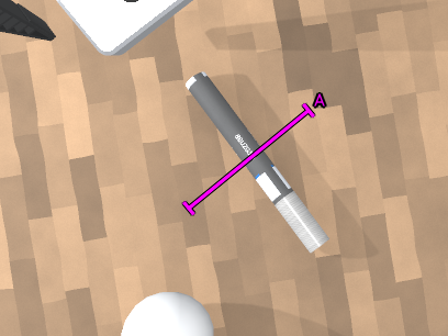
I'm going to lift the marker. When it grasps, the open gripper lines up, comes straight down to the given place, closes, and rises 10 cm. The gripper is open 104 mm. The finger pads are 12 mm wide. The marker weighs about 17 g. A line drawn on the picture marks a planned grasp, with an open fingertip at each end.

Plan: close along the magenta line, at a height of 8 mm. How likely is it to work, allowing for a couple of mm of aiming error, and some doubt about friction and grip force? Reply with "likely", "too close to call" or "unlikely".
likely
